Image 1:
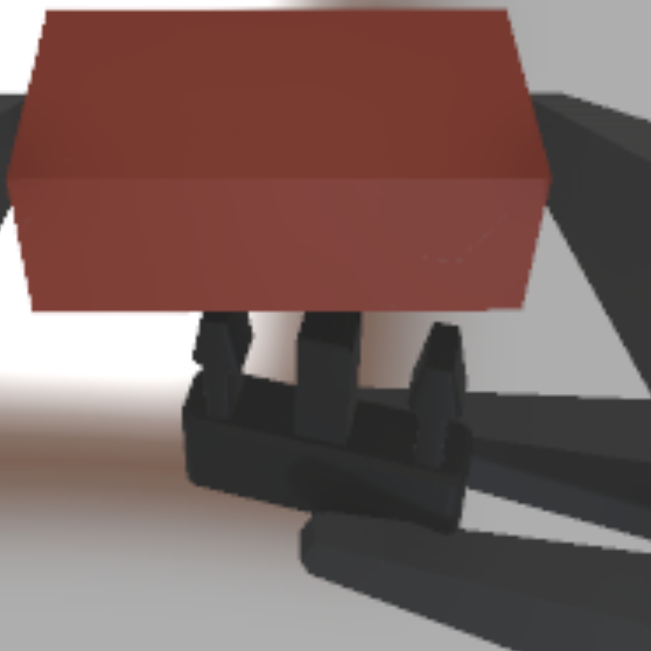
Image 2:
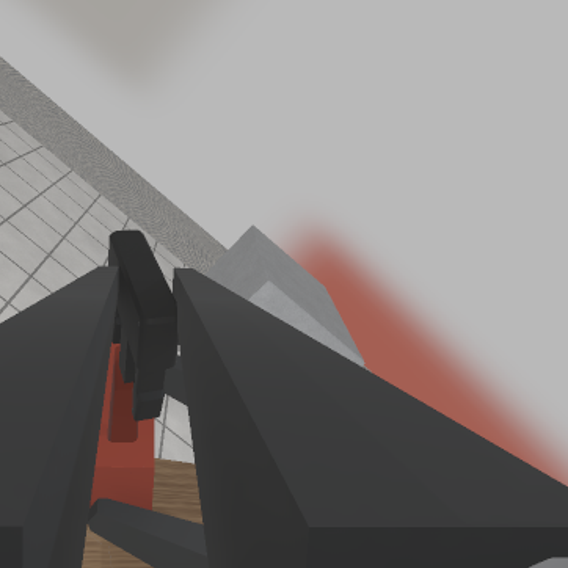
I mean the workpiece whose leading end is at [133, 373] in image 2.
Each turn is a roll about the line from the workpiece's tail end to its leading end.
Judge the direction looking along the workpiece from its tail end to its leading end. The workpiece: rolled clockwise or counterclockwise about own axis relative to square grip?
Counterclockwise
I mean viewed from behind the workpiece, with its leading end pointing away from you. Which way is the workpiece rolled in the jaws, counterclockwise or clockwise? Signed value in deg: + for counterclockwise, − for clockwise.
15
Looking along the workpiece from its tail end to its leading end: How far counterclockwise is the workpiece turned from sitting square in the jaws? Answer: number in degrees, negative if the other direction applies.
15
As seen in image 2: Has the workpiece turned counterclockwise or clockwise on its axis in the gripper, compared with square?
Counterclockwise
